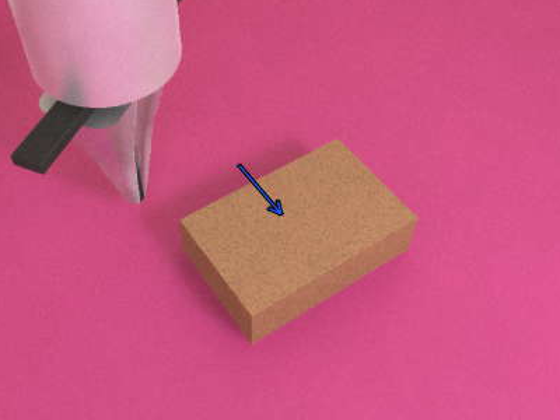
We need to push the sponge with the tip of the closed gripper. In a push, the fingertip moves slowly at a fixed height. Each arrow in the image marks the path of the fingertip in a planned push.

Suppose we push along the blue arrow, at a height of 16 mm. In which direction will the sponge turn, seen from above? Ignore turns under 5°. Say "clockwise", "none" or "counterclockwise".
none
